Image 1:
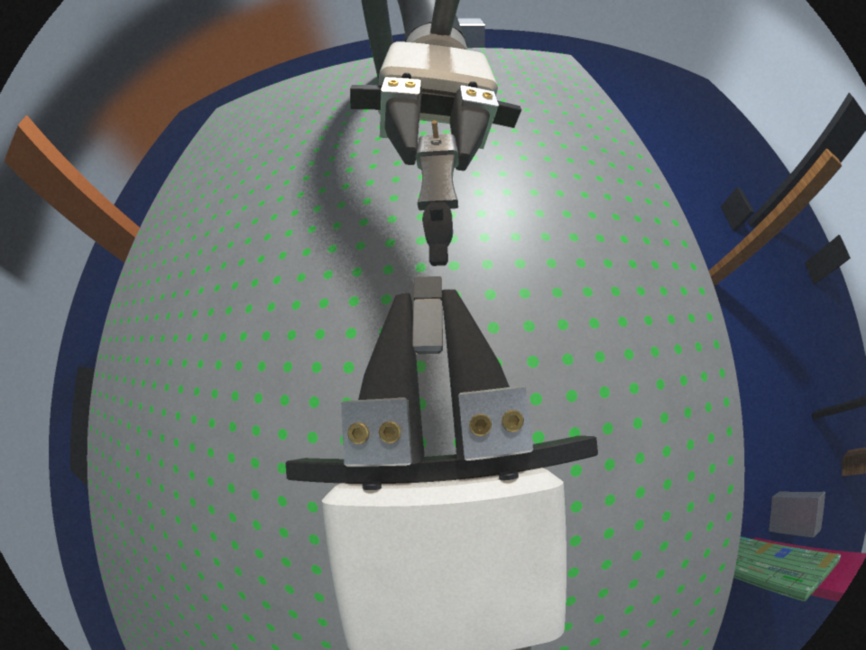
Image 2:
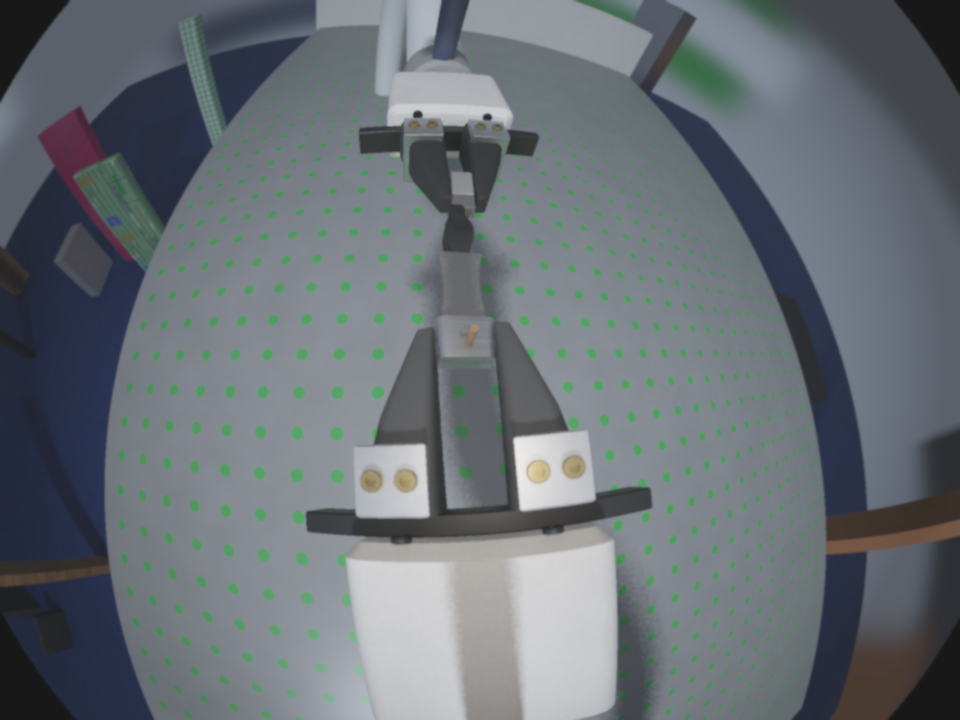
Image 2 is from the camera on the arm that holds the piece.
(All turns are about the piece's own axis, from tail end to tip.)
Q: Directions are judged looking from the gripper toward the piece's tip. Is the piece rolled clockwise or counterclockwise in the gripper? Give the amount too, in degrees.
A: clockwise, 13°
